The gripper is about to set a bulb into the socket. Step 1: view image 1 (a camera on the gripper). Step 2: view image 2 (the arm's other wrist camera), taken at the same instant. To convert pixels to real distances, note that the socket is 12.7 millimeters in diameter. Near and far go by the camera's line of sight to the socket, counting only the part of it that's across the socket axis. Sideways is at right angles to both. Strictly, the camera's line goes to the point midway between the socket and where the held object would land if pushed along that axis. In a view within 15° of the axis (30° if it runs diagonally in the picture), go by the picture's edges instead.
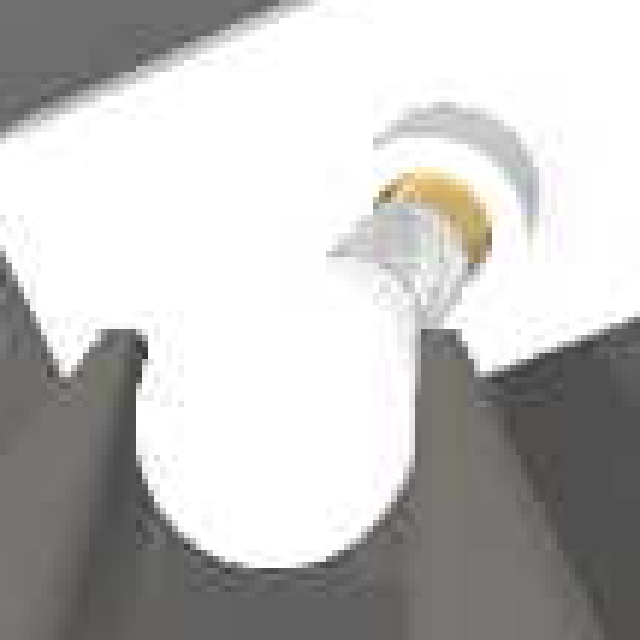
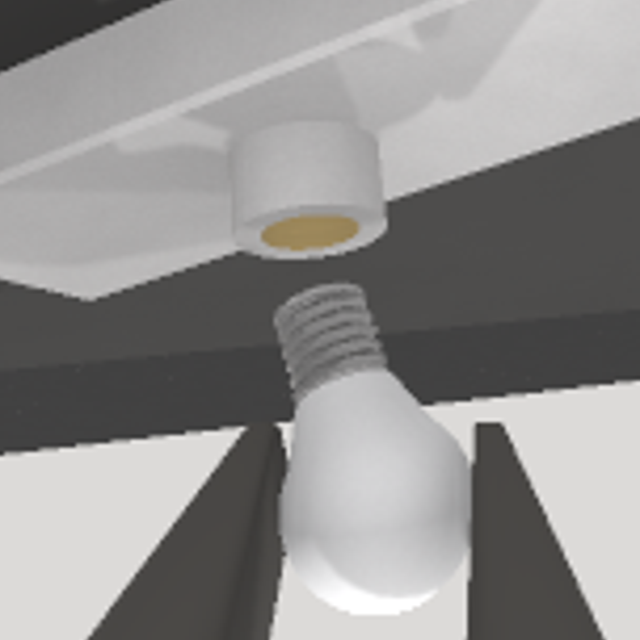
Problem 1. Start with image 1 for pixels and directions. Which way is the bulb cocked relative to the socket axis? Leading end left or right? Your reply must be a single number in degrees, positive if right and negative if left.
9
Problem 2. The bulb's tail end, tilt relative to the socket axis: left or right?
Left
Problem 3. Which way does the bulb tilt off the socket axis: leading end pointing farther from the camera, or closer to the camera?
Closer
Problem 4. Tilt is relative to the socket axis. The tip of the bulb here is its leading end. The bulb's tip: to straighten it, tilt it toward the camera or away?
Away, by 10°.
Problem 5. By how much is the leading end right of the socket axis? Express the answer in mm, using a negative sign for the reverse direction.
-0.6
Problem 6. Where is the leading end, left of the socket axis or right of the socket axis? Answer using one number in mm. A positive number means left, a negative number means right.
0.6
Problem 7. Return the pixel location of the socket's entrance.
(430, 231)
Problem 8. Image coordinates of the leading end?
(411, 256)
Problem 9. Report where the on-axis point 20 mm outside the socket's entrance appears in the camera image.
(388, 319)
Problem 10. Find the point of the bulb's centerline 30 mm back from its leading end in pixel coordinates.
(253, 442)
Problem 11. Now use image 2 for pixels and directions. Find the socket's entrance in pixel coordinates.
(311, 232)
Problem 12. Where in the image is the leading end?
(318, 304)
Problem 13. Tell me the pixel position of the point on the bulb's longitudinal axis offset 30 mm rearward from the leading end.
(391, 543)
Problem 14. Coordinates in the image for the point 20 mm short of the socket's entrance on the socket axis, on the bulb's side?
(322, 389)
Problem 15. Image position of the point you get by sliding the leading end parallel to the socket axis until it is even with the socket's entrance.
(313, 235)
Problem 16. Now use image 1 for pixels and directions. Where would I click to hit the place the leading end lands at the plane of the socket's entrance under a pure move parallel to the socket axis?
(429, 219)
